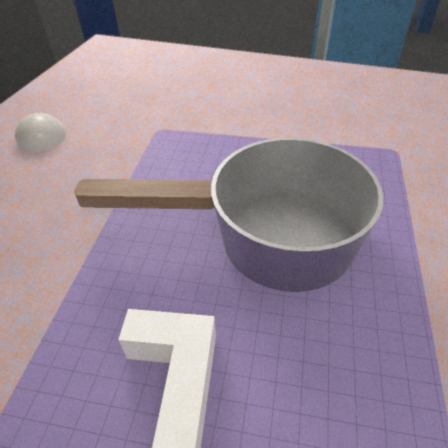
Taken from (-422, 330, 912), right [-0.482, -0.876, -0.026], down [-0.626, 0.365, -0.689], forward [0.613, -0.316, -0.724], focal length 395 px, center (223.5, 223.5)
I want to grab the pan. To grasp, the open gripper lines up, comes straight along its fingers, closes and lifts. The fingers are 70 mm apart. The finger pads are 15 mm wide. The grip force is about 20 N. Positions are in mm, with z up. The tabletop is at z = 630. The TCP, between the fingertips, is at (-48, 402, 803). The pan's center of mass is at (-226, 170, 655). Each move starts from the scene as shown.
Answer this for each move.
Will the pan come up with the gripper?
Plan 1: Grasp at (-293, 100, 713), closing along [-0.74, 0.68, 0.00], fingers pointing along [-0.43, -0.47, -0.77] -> No
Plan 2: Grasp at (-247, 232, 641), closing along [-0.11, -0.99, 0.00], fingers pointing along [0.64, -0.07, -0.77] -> No
